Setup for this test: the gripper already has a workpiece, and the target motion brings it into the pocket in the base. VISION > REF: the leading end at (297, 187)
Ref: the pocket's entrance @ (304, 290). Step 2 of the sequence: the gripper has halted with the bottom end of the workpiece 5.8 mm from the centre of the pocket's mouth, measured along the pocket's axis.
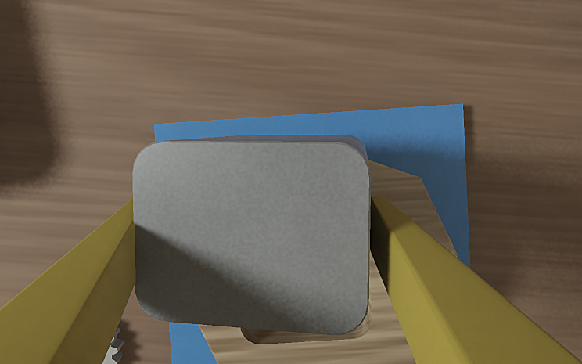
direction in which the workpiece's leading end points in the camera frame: [0.20, -0.08, 0.98]
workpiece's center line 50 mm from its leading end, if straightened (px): (310, 205)
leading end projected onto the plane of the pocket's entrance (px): (296, 185)
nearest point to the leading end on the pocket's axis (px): (305, 294)

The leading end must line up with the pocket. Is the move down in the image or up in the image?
down

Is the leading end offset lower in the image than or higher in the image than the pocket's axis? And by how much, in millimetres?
higher, 38 mm

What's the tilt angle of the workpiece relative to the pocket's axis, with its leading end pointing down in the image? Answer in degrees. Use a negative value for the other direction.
-1.5

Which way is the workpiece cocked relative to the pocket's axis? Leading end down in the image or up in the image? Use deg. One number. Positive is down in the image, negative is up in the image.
-1.5

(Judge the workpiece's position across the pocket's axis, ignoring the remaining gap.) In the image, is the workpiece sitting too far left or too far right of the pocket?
Left

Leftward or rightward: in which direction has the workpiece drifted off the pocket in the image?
Leftward

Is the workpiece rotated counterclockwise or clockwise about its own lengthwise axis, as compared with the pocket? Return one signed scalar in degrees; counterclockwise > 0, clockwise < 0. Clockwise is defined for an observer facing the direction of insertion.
-3.8

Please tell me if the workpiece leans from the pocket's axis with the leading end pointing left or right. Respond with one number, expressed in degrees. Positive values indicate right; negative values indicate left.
10.8

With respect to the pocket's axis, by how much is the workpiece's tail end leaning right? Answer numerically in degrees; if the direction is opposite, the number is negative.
-10.8

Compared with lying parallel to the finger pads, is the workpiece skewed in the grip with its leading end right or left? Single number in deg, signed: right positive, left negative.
11.5
